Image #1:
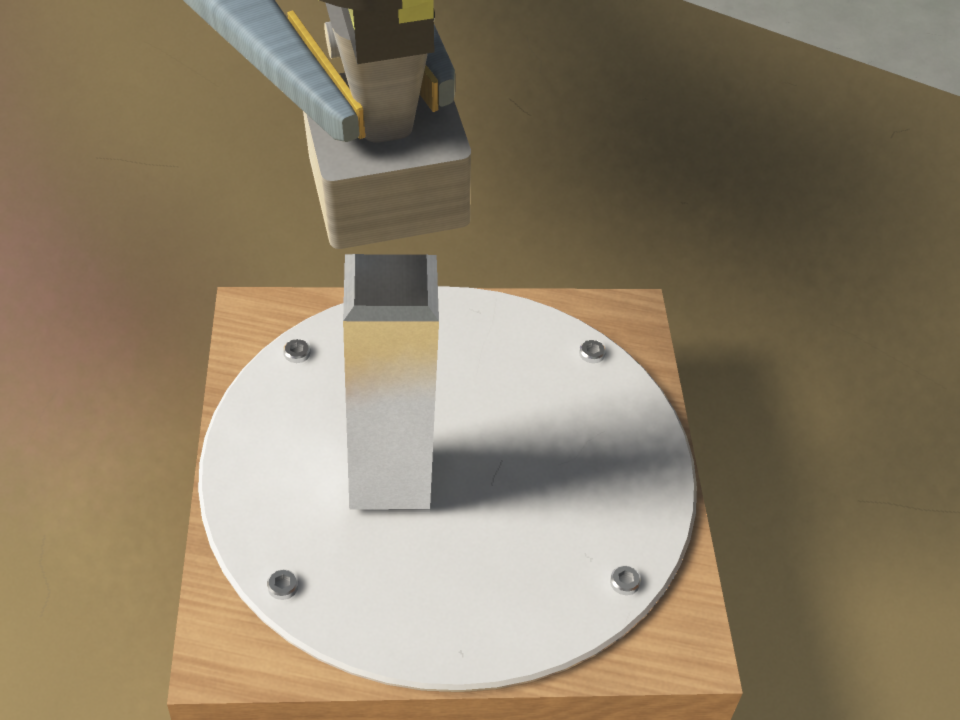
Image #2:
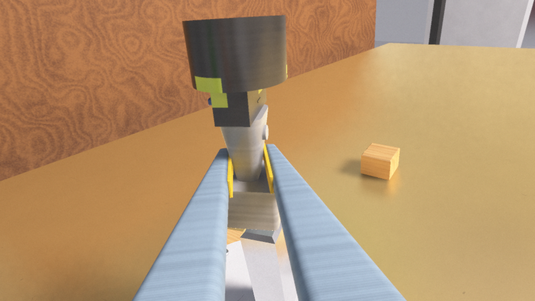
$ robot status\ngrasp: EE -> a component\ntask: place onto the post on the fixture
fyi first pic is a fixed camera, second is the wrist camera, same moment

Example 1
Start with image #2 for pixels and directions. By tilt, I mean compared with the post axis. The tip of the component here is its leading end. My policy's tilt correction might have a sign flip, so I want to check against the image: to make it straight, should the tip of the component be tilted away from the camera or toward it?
The tip should be tilted away from the camera.
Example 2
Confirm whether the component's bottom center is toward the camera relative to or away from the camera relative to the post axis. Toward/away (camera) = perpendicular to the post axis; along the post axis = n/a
Toward
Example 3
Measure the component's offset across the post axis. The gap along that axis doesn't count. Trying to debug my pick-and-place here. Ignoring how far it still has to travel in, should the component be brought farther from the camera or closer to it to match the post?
Farther
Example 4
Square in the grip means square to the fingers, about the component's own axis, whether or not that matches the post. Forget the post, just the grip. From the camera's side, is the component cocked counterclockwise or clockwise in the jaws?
clockwise
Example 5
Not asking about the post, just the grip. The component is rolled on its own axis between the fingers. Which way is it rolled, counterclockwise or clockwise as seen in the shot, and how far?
Clockwise, 15°
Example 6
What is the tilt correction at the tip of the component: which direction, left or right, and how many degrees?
Right, 5°
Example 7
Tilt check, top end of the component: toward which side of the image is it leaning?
Right
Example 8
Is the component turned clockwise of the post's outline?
No.
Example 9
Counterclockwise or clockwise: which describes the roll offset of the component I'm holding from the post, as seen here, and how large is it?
Counterclockwise, 11°.
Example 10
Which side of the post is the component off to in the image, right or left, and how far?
Left, 3 mm
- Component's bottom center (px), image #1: [388, 187]
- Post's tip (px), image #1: [391, 279]
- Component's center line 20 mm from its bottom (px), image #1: [382, 104]
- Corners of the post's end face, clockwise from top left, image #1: [355, 254], [426, 254], [428, 306], [354, 305]
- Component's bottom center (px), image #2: [252, 209]
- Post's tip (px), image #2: [263, 223]
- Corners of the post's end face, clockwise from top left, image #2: [255, 212], [281, 216], [271, 236], [244, 231]
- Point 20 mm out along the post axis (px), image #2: [256, 189]
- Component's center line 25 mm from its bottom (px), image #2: [248, 156]
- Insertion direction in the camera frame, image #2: [0.13, 0.87, 0.48]
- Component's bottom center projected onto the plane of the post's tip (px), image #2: [258, 236]
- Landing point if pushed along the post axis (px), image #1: [388, 250]
